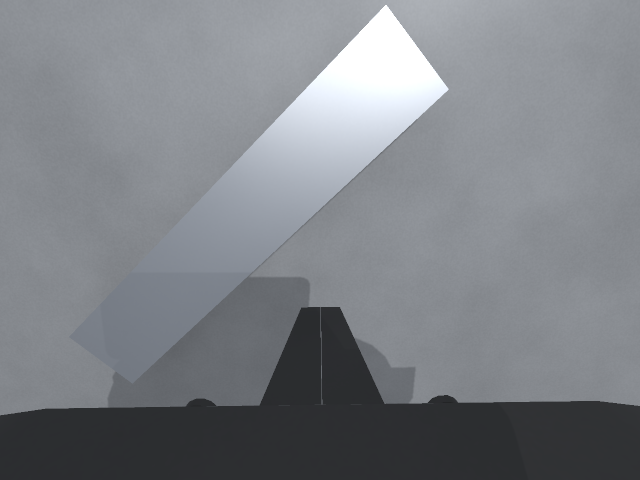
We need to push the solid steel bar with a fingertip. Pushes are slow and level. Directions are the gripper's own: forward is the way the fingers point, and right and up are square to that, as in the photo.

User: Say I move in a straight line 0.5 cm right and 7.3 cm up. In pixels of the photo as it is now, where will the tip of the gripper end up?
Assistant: (335, 98)

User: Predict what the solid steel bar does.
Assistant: It slides, and turns counterclockwise by about 20° (seen from above).

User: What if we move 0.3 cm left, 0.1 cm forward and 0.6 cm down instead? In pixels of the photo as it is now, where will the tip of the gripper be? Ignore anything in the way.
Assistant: (314, 324)

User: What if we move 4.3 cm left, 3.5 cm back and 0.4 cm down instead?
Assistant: (160, 394)
